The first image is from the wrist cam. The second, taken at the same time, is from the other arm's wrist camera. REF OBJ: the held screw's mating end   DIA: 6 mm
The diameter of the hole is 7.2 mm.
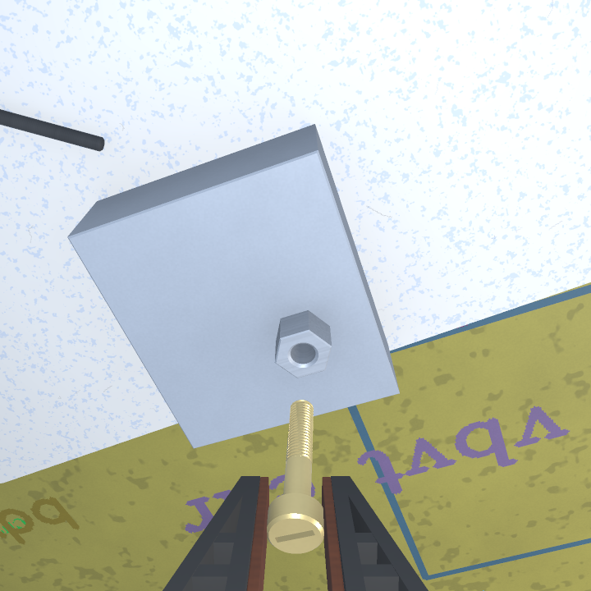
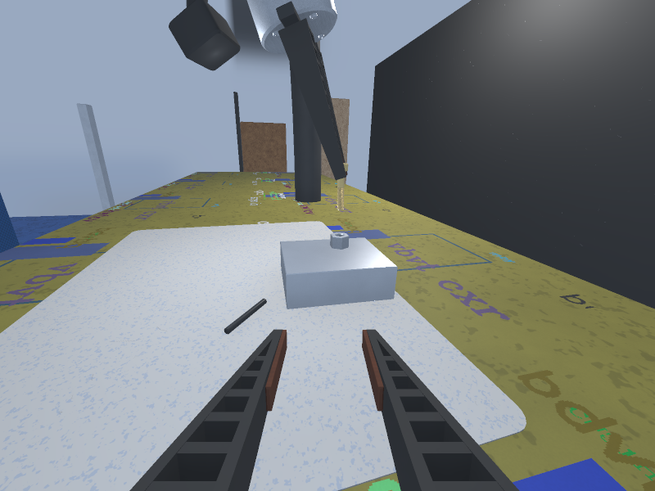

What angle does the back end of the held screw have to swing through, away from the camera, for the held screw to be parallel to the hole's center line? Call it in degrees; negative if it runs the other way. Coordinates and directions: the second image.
+3
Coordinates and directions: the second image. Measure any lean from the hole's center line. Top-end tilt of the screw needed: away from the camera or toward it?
The top end needs tilting 3° away from the camera.
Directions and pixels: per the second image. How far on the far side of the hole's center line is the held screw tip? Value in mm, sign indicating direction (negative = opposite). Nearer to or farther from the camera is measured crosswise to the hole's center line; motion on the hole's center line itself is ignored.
-0.5
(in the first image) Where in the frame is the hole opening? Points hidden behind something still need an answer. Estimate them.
(303, 355)
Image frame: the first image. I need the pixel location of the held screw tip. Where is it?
(301, 408)
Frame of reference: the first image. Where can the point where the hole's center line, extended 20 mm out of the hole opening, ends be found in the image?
(303, 401)
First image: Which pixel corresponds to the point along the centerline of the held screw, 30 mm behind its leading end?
(296, 503)
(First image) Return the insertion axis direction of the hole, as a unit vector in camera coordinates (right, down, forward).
[0.00, -0.50, 0.87]
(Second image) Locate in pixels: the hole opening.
(339, 234)
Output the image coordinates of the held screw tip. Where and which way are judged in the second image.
(340, 209)
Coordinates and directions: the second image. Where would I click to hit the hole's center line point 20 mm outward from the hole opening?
(340, 212)
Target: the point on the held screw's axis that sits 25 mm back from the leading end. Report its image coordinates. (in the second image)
(340, 179)
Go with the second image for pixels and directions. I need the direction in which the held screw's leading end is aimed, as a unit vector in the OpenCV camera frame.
[0.00, 0.93, 0.37]
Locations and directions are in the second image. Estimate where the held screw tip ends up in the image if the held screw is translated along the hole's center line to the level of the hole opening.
(339, 234)
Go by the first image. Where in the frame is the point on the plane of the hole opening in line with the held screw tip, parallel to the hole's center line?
(301, 354)
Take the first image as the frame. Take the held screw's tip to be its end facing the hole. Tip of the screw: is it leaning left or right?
Right.
